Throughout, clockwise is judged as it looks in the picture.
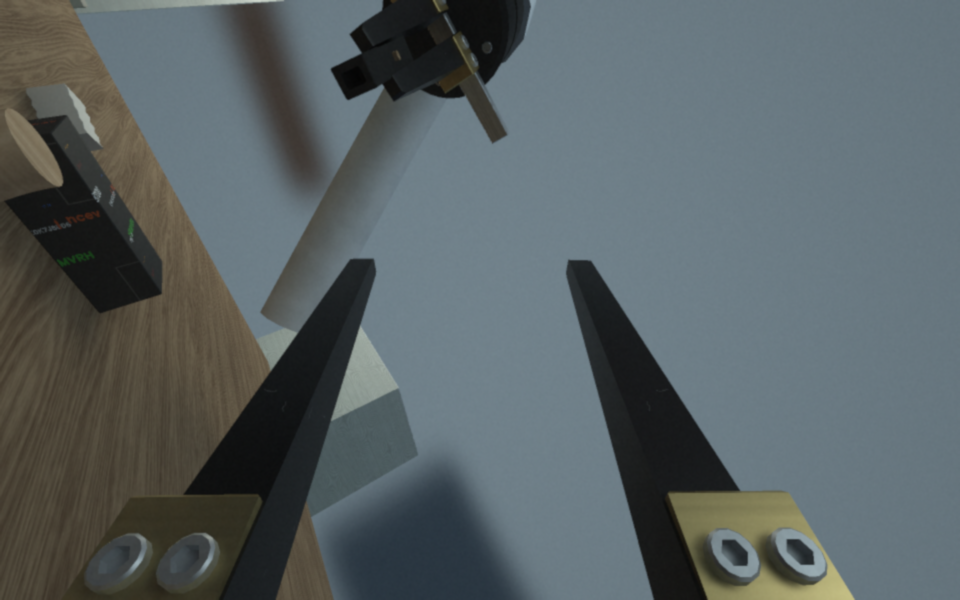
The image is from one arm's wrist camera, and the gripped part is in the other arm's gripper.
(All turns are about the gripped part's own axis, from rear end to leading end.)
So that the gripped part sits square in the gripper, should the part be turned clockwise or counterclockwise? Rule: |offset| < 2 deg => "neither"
counterclockwise
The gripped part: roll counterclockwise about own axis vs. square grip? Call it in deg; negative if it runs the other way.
-10.0
